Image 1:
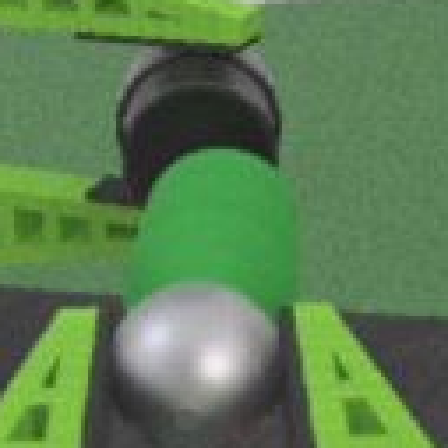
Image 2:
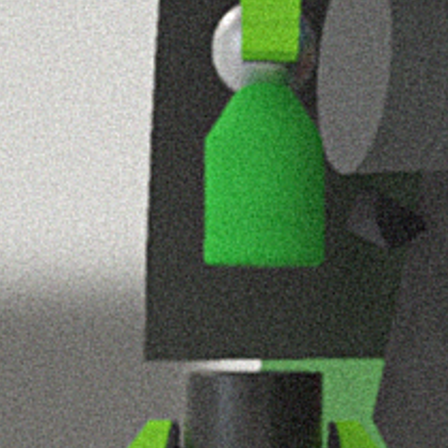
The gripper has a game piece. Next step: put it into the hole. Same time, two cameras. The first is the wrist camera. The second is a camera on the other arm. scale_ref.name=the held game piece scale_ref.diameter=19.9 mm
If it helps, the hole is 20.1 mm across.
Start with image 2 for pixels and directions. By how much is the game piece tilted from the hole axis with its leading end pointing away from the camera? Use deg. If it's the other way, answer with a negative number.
+6

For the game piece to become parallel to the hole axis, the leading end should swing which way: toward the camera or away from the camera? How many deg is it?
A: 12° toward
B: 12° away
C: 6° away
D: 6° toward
D

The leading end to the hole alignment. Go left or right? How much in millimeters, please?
Left, 1.8 mm

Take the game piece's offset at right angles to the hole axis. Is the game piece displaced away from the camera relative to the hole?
Yes

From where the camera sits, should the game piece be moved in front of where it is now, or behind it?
in front

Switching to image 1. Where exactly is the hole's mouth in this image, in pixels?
(199, 158)

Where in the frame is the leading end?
(222, 220)

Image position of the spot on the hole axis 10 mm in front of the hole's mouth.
(200, 184)

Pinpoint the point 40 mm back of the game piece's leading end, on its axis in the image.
(194, 383)

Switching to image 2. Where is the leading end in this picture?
(264, 264)

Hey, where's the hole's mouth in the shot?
(253, 371)

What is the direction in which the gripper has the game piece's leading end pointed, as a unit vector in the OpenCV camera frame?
[0.00, 0.99, 0.12]

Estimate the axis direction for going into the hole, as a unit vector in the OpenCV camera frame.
[0.00, 1.00, 0.02]

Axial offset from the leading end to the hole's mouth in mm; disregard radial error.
17.9 mm

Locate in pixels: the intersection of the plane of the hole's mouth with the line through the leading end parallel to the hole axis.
(264, 370)

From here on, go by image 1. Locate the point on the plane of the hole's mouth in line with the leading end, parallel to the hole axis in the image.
(219, 170)

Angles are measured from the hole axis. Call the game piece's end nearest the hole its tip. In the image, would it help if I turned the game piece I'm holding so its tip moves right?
No

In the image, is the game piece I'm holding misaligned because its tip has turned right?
Yes
